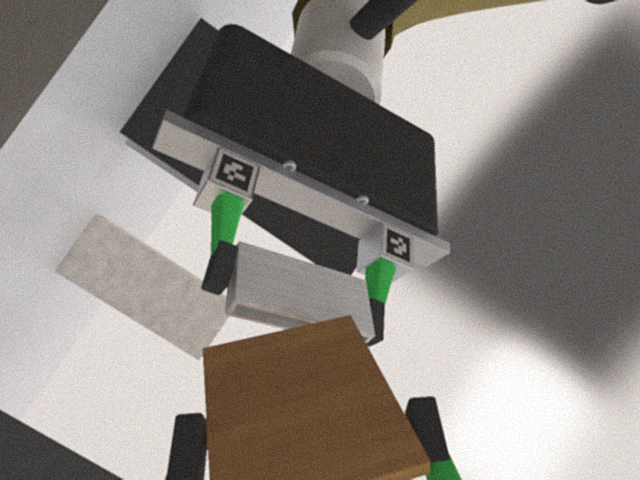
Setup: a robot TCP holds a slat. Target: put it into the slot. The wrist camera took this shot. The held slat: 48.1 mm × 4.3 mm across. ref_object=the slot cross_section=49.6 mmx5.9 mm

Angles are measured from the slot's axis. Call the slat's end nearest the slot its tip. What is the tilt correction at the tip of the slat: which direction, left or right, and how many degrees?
Right, 11°
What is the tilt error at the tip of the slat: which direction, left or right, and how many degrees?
Left, 11°
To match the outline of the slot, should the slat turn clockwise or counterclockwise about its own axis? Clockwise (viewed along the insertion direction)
clockwise
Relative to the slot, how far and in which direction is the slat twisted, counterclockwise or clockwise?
It's twisted 30° counterclockwise.
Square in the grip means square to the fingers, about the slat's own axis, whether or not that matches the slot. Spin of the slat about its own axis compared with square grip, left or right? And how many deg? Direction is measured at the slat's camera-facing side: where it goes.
left, 2 degrees
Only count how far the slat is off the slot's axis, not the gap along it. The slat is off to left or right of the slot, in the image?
Left
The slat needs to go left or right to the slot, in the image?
Right
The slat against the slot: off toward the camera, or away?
toward the camera
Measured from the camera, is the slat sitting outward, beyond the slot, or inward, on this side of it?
Inward
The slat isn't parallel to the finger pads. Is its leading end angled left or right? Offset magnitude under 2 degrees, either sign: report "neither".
left
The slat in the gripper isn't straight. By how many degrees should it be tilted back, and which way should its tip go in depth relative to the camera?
20°, tip toward the camera
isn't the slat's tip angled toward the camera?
no
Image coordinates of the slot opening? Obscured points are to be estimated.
(303, 326)
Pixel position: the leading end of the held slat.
(279, 335)
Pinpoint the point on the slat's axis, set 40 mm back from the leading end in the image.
(308, 436)
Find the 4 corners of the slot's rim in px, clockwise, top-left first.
(237, 304), (369, 337), (360, 345), (230, 314)
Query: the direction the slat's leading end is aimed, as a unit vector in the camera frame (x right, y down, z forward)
[-0.26, -0.44, 0.86]
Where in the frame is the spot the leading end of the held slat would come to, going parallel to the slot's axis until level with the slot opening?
(279, 320)
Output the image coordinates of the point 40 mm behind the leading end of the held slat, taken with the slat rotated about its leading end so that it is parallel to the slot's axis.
(280, 469)
